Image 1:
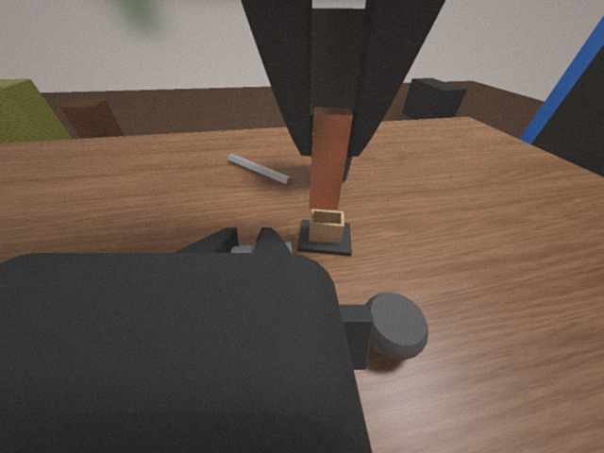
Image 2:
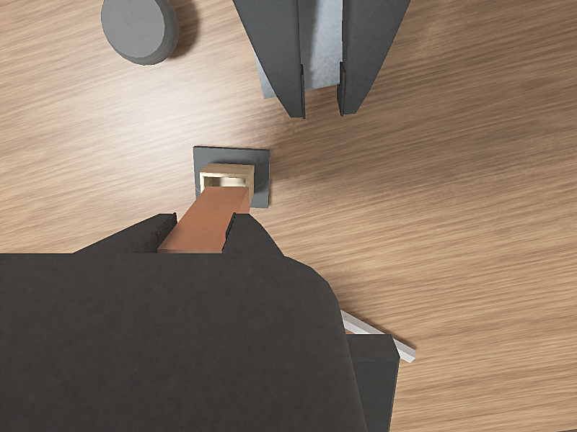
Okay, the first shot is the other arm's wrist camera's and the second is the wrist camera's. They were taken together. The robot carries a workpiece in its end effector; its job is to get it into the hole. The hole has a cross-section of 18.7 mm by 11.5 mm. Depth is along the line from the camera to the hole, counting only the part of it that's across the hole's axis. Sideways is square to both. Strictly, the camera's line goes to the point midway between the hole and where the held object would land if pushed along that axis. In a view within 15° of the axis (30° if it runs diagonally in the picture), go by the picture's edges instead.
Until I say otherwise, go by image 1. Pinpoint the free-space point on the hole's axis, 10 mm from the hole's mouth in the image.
(328,205)
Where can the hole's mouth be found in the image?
(327,217)
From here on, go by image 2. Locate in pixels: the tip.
(228,198)
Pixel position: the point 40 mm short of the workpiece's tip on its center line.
(204,241)
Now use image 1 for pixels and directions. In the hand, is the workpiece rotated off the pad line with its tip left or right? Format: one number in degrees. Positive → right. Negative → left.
-2
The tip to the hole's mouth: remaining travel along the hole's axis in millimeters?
10 mm
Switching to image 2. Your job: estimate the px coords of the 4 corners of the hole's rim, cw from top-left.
(203,176), (245,178), (245,202), (204,200)
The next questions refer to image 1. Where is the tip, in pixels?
(323,204)
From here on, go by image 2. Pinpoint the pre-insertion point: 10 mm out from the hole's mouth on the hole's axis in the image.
(220,197)
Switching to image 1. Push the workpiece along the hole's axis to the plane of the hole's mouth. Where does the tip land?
(322,216)
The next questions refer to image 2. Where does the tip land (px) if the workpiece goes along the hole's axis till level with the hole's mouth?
(232,190)
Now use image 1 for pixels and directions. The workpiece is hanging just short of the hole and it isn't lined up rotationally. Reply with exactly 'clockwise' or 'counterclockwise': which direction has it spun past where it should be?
counterclockwise
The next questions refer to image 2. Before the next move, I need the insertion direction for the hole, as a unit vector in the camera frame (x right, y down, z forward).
[0.03, -0.38, 0.93]
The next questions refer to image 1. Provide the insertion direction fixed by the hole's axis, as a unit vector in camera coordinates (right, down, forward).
[-0.02, 0.73, 0.69]
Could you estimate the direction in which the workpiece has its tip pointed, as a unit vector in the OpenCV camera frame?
[-0.02, 0.73, 0.69]
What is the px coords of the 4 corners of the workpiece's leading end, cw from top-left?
(309,198), (336,200), (337,210), (309,208)
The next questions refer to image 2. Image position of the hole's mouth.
(224,189)
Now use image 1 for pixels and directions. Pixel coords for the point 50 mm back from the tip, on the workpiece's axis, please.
(331,123)
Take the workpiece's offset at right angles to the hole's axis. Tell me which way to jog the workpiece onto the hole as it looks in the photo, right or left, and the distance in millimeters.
Right, 4 millimeters
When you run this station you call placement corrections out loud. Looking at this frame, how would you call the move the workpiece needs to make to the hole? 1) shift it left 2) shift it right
2
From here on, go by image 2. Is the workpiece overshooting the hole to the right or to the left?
right
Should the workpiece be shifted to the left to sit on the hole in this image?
Yes
